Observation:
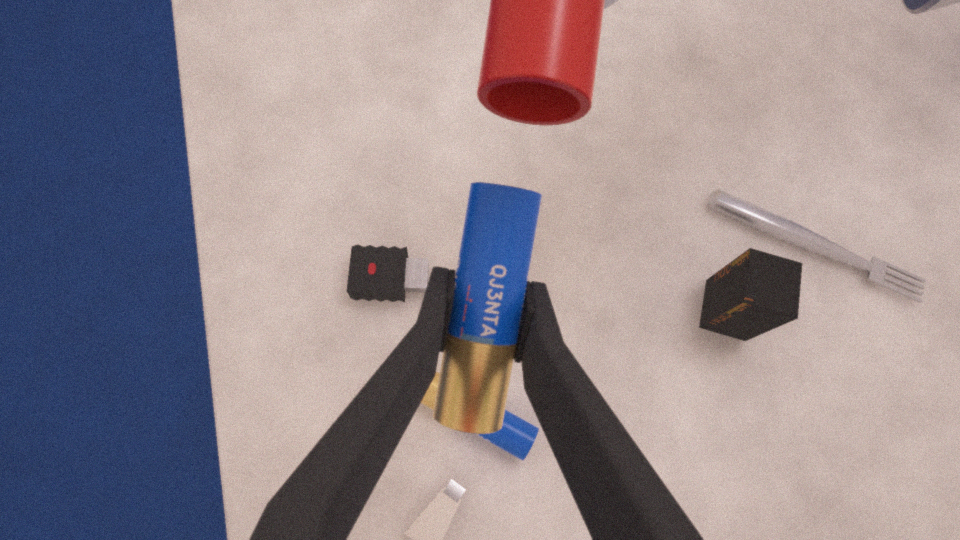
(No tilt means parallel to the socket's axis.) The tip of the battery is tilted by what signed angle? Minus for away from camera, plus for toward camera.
+10°

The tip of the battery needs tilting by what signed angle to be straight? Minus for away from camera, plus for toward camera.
-10°

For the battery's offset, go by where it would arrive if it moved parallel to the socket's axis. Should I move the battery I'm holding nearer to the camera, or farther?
I should move it nearer.

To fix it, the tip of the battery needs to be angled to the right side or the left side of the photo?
It needs to be angled to the left side.

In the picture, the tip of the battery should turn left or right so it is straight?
left

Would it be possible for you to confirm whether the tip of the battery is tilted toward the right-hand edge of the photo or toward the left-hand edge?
It is tilted toward the right-hand edge.

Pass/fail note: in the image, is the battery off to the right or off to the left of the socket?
Off to the left

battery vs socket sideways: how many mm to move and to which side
3.8 mm, right
